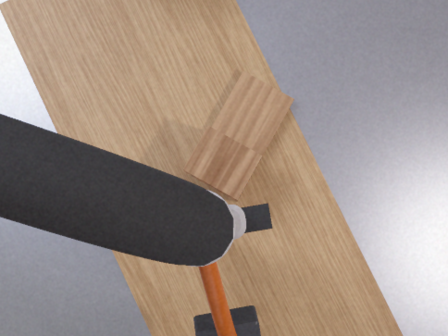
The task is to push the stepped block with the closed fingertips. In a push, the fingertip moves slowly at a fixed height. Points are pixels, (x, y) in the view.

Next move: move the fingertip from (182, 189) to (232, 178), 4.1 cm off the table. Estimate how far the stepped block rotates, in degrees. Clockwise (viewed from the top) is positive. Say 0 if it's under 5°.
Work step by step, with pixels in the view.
In the view, it goes mostly right.
The center of mass is at (229, 153).
The push's line passes below the center of mass.
Pushing right, below the center of mass, turns it counterclockwise.
Answer: -19
